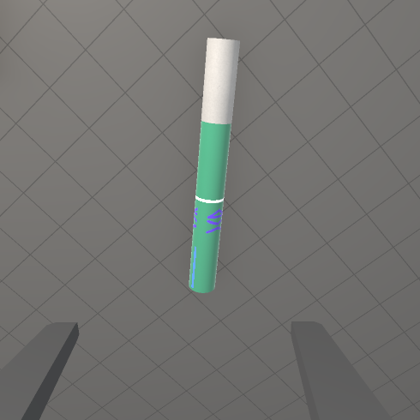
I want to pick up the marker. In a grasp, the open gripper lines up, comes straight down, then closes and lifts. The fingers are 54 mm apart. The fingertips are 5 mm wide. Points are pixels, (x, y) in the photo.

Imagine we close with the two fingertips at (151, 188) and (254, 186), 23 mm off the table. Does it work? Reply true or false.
false
